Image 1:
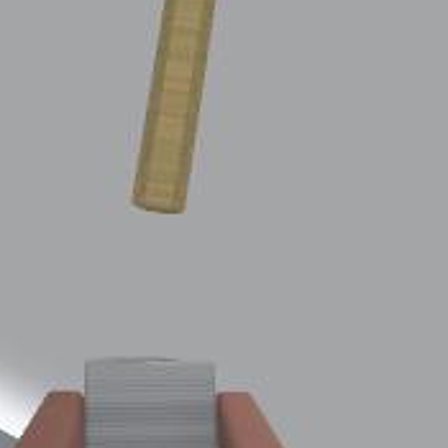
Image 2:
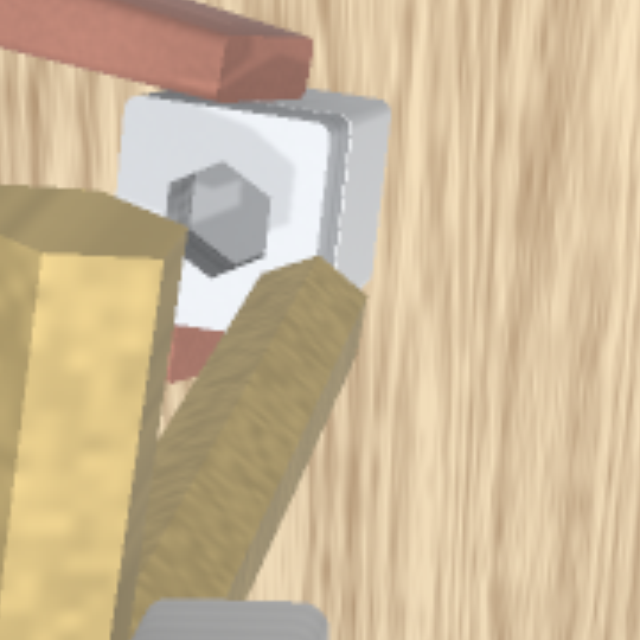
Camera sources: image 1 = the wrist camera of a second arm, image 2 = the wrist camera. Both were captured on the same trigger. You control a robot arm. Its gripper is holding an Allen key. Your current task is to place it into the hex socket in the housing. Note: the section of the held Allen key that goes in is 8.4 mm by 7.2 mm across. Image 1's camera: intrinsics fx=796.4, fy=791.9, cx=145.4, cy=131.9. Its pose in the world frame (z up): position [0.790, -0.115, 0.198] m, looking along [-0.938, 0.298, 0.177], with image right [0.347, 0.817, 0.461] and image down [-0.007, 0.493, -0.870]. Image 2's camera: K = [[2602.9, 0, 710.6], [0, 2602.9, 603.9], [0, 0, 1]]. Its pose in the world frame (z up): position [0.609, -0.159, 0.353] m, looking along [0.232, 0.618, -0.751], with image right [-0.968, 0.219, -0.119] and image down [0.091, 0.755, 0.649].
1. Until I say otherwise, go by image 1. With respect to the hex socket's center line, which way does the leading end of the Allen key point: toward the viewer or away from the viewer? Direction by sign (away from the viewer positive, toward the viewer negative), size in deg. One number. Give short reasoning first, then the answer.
If it were straight, the Allen key would be seen about 97° from end-on
It's seen about 99° from end-on
Its tail end leans 99 - 97 = 2° away from the viewer, so its leading end points toward the viewer
Final answer: -2
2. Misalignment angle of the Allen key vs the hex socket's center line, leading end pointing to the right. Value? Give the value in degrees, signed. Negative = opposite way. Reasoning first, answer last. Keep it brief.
Leading end at [157, 209]
30 mm back along its center line: [185, 31]
If it were straight, that would be at [155, 27]
The difference has a component of 30.2 px to the right
At about 6.11 px/mm, that's 30.2 / 6.11 = 4.9 mm
Its tail end leans asin(4.9 / 30) = 9° that way, so its leading end points to the left
Final answer: -9
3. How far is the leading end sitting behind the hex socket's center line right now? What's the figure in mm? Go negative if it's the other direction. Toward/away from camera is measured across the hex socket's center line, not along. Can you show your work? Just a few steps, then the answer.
Image 1: leading end at [157, 209], hex socket at [146, 359]
Image 2: leading end at [310, 311], hex socket at [217, 220]
Let g be the gap along the axis, d the offset away from image 1's camera, and s the offset to the right in image 1
s ≈ 1.8 mm
In image 1 it looks 22.5 mm out along the axis: 1.0 g + 0.06 d = 22.5
In image 2 it looks -2.8 mm out along the axis: 0.21 g - 0.77 d + 0.6 s = -2.8
Solving: g = 21.8 mm, d = 11.0 mm
Final answer: +11.0
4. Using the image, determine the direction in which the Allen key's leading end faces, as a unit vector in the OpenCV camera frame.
[-0.16, 0.96, -0.24]
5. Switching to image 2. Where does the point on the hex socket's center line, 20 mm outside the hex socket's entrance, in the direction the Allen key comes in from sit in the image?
[161, 247]
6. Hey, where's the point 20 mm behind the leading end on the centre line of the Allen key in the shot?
[260, 406]
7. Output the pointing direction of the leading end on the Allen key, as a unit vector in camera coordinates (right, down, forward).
[0.01, -0.39, 0.92]
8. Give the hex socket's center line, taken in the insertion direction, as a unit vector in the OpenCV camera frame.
[0.00, -0.24, 0.97]
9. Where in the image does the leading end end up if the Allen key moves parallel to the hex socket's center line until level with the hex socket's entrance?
[355, 275]
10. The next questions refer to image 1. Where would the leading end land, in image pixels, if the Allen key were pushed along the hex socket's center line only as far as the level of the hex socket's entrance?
[159, 355]
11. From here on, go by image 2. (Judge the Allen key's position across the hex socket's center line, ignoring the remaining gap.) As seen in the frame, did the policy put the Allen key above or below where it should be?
Below
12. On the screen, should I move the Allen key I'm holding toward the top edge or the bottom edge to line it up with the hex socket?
top
